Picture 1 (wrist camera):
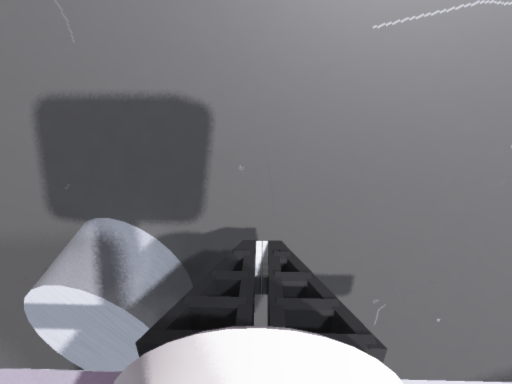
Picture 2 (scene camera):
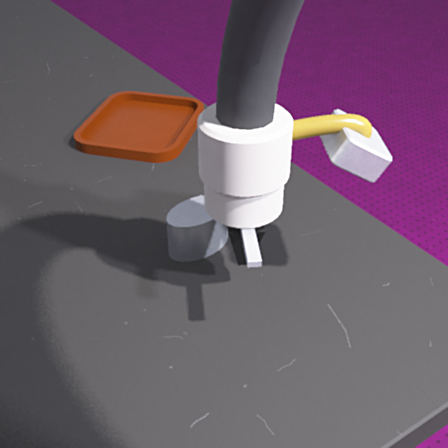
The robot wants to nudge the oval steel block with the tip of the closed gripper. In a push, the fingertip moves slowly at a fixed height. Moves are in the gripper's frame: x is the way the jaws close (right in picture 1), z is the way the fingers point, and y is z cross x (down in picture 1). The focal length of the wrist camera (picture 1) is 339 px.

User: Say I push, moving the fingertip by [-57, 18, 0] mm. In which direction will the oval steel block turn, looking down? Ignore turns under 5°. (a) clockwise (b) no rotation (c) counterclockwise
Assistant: c
